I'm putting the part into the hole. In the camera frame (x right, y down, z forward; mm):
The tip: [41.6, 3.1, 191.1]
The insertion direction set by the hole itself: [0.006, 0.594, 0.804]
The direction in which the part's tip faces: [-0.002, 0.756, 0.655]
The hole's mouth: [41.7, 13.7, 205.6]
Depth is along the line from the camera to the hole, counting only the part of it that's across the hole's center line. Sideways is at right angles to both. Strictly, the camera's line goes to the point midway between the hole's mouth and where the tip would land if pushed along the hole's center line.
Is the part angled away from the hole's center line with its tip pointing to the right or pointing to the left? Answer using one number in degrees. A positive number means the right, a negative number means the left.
4
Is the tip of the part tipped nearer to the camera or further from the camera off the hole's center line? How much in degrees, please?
12° nearer
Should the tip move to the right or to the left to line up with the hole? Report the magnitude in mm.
0 mm
